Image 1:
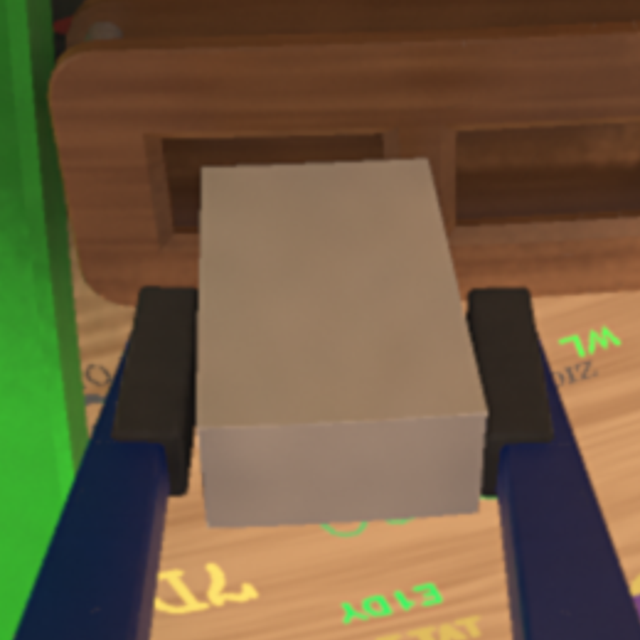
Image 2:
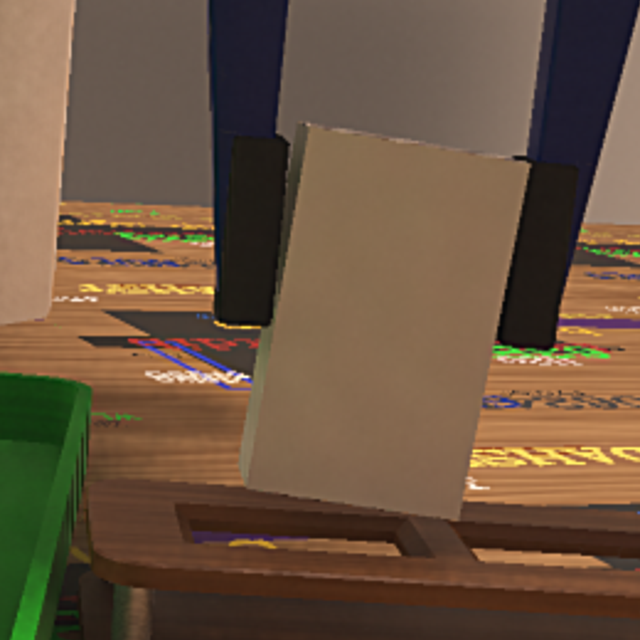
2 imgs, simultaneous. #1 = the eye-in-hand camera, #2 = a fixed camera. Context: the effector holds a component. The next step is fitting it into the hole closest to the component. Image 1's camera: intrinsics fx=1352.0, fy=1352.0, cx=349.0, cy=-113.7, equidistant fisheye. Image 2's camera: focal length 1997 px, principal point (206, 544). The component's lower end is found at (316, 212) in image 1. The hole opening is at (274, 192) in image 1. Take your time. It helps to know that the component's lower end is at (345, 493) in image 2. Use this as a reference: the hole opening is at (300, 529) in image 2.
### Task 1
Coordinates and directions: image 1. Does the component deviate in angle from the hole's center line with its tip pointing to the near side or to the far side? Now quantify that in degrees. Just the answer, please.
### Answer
2° to the far side
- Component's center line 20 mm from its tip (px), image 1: (326, 313)
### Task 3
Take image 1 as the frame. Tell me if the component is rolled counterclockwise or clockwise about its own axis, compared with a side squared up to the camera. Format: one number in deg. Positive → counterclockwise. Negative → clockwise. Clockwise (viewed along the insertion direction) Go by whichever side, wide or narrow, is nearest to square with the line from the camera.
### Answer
-4
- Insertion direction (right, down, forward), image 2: [-0.09, 0.96, 0.27]
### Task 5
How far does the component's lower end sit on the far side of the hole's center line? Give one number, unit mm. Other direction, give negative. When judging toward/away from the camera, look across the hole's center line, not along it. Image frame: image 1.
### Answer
-1.1
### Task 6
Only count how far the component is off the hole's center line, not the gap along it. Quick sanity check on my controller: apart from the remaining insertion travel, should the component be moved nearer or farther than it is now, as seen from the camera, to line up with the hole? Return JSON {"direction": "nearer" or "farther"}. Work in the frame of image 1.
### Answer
{"direction": "farther"}
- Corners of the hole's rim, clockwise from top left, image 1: (159, 145), (383, 140), (386, 236), (172, 241)
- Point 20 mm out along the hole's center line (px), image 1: (267, 293)
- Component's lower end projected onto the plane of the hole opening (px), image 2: (341, 531)
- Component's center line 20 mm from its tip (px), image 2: (373, 342)
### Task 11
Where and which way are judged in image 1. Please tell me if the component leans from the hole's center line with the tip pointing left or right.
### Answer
Left
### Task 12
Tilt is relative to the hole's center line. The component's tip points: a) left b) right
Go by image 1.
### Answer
a
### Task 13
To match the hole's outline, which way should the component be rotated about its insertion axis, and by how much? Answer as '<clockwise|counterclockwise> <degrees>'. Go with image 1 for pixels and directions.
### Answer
counterclockwise 2
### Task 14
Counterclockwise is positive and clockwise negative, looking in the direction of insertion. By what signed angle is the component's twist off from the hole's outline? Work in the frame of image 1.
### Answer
-2°
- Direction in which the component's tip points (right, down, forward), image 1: [-0.08, -0.37, 0.93]
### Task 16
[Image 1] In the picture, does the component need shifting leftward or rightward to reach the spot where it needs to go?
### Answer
It needs shifting leftward.
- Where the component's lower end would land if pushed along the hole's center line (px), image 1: (316, 188)
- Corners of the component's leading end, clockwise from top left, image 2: (237, 465), (438, 496), (458, 522), (245, 489)
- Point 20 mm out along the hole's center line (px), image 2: (316, 379)
